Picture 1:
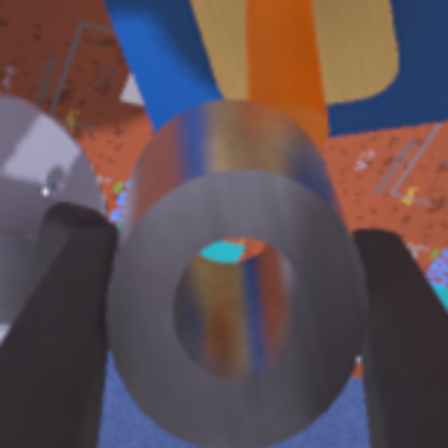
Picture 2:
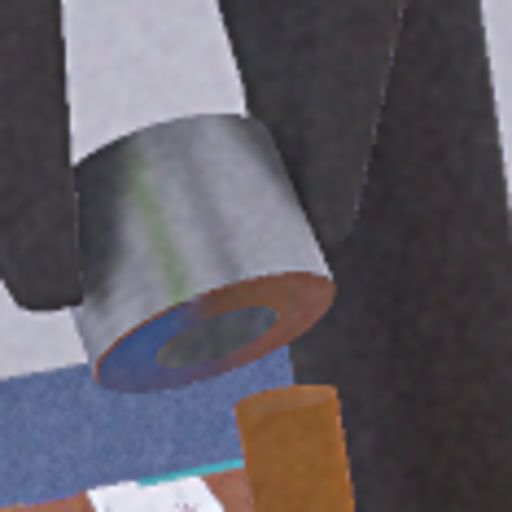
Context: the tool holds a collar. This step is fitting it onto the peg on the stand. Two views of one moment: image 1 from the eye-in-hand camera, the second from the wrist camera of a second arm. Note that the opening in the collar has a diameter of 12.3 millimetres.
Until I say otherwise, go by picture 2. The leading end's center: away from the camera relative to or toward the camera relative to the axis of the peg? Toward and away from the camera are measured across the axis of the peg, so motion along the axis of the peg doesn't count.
Toward
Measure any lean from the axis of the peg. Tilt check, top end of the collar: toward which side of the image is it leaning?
Left
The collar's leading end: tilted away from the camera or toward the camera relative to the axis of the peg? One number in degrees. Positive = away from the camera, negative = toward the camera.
-29
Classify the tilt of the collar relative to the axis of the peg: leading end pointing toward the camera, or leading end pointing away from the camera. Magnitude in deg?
Toward, 29 degrees
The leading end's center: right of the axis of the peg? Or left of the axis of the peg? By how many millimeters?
Left, 5.6 mm
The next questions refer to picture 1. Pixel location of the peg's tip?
(288, 131)
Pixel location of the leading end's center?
(229, 206)
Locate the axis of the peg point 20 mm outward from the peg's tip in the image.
(302, 313)
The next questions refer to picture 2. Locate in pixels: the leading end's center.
(216, 337)
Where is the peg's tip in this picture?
(285, 398)
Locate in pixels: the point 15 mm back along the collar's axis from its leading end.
(164, 202)
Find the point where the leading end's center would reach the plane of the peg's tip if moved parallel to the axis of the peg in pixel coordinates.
(231, 420)
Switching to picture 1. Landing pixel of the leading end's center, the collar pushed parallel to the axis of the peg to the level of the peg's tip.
(230, 141)
